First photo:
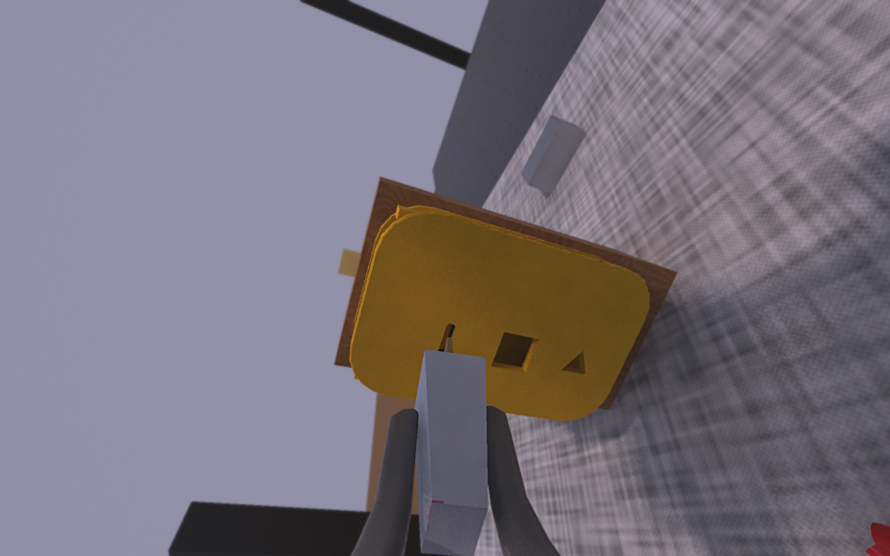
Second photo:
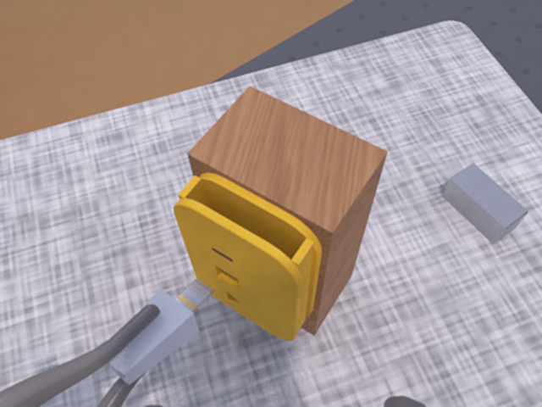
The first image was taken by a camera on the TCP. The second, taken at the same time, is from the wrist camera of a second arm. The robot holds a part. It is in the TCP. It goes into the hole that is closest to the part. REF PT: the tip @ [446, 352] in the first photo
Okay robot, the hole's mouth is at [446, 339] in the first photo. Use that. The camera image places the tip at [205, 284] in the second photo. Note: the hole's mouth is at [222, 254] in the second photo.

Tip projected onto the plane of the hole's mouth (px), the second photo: [228, 254]
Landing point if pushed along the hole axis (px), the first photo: [437, 326]
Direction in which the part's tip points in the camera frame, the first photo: [-0.02, -0.36, 0.93]
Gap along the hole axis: 14.6 mm
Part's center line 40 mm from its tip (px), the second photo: [121, 366]
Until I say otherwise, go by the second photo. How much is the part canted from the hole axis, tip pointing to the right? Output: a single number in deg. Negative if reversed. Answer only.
8
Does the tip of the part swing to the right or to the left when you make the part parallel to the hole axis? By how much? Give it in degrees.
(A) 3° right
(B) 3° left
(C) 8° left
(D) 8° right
C
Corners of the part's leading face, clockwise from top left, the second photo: [197, 278], [213, 289], [214, 291], [197, 280]
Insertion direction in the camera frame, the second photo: [0.55, -0.72, 0.43]
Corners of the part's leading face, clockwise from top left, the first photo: [446, 336], [452, 337], [446, 366], [441, 366]
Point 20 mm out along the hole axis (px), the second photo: [190, 295]
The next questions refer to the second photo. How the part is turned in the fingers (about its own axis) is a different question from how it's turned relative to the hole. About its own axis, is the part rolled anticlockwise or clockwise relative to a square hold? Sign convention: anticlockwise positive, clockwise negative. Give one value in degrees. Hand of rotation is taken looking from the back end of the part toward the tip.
-11
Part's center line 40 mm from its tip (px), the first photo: [452, 515]
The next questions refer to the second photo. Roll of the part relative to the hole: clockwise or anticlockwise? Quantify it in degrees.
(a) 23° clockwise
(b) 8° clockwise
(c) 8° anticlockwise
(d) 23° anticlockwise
c
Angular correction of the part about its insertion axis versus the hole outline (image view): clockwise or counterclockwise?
clockwise
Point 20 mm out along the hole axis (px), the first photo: [462, 379]
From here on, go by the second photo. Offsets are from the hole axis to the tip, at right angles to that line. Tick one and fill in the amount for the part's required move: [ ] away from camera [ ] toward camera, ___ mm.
Away from camera, 4.9 mm
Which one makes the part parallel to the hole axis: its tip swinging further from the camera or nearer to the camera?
Nearer
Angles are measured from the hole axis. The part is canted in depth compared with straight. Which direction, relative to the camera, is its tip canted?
Away from the camera
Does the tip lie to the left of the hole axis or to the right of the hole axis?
Right
